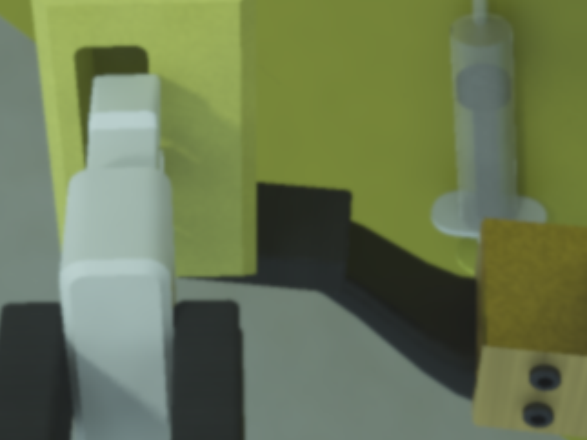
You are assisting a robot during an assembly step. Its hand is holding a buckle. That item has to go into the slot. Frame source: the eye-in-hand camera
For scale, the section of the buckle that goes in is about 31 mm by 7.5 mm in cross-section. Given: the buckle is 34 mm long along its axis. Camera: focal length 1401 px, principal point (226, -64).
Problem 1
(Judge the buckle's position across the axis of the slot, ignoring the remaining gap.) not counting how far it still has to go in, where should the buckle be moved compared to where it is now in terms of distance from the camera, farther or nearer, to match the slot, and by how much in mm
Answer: nearer, 1.8 mm

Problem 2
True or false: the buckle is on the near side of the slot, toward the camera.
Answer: False

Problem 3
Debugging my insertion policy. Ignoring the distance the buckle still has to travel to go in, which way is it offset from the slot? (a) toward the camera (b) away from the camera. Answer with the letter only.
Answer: b

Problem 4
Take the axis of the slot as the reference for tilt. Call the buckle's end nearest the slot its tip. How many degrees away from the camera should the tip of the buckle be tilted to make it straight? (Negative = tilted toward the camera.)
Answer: -3°

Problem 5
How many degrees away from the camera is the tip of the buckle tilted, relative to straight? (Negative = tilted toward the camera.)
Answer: 3°

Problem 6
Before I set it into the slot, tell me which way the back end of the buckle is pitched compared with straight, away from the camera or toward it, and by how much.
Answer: Toward the camera by 3°

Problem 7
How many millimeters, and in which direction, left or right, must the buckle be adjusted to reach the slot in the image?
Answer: 1.8 mm, left

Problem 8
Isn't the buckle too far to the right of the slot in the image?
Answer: Yes

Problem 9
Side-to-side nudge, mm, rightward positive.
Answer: -1.8 mm
